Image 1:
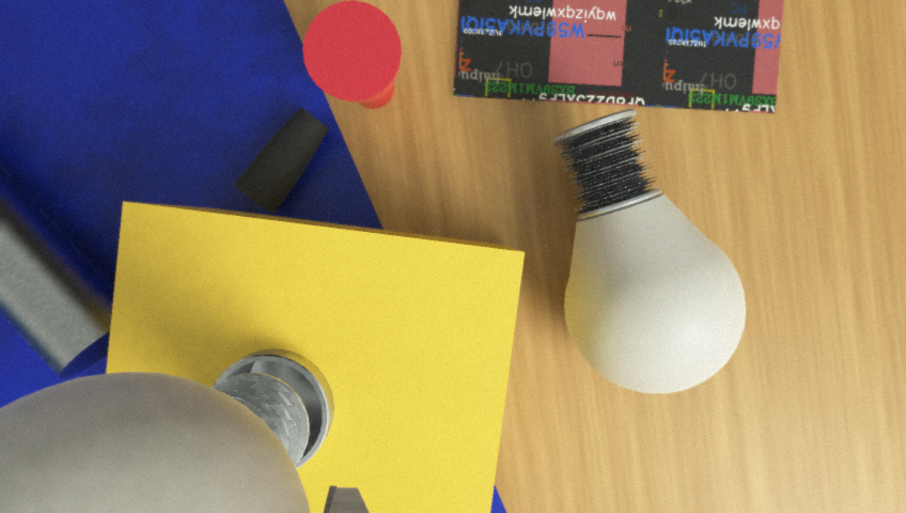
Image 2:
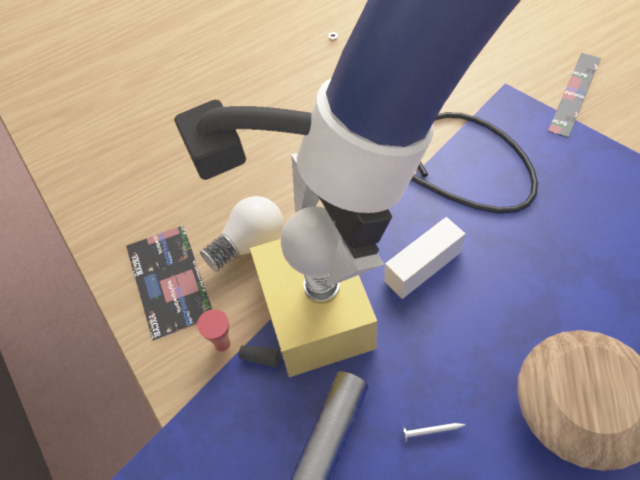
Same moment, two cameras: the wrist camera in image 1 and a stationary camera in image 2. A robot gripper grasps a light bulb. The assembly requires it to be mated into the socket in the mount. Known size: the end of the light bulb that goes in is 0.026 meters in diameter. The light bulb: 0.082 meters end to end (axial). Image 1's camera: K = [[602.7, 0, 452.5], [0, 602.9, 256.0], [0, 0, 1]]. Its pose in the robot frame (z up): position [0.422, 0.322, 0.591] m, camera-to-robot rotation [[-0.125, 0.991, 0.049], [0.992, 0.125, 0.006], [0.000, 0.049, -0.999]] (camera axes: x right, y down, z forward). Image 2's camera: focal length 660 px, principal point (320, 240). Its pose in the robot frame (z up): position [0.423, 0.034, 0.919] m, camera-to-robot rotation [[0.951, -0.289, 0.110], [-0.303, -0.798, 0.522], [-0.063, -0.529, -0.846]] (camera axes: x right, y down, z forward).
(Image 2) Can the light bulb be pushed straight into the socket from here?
Yes. It's lined up and straight, so slide it straight in.
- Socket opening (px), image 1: (266, 415)
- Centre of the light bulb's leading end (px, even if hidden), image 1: (254, 426)
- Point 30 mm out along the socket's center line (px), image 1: (217, 465)
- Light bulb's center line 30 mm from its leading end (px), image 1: (199, 482)
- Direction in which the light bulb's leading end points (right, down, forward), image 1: [0.00, -0.05, 1.00]
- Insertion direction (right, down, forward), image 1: [0.00, -0.05, 1.00]
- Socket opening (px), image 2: (321, 283)
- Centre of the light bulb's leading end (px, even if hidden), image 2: (320, 279)
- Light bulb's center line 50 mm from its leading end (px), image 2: (316, 246)
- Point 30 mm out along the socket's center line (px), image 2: (319, 265)
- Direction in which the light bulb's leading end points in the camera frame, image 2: [0.07, 0.53, 0.84]
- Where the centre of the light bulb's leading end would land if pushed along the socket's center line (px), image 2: (321, 284)
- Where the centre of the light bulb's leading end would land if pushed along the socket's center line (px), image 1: (266, 415)
